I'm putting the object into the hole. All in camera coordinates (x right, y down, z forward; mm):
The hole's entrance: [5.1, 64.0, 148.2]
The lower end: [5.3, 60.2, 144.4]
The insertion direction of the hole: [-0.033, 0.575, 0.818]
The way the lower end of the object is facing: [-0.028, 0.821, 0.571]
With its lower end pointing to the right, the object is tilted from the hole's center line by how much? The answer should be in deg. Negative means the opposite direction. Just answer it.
0
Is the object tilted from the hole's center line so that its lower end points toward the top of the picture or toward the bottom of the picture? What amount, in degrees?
20° down
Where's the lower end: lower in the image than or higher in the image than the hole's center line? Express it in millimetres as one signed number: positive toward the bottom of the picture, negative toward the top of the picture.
-0.9
